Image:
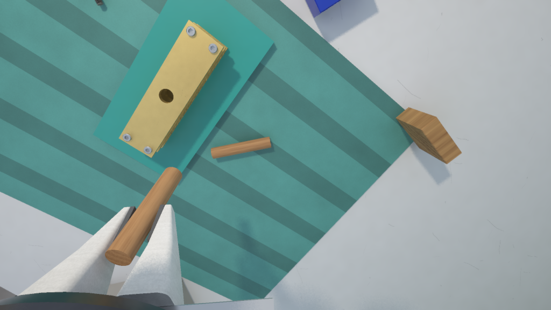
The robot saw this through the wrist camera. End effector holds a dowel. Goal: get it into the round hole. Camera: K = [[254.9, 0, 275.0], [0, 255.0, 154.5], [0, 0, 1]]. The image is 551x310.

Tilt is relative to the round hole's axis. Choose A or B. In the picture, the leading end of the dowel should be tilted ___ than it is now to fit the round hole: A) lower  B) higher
A
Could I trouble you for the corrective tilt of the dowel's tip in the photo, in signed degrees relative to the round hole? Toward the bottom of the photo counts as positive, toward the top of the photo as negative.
+11.5°
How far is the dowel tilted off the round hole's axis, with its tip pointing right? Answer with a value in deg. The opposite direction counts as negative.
6.5
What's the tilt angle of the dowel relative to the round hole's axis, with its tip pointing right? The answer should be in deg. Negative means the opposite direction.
6.5
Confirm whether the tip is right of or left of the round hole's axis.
Right
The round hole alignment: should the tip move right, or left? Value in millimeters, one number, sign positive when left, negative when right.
20.2
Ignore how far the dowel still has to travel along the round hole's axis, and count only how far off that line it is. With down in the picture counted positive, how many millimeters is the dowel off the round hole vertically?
39.0 mm
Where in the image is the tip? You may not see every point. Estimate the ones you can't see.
[173, 174]
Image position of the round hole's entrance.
[166, 96]
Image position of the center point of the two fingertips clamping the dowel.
[149, 209]
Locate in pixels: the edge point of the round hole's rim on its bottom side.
[167, 103]
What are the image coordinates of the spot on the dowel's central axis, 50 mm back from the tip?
[130, 239]
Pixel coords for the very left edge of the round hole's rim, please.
[158, 96]
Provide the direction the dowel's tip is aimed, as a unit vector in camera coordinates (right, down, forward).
[0.06, -0.54, 0.84]
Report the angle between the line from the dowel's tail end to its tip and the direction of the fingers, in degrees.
8.6°
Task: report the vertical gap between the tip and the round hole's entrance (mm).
64.5 mm
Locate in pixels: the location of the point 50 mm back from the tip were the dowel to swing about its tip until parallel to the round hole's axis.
[137, 223]
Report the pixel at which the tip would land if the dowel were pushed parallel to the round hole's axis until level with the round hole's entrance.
[197, 141]
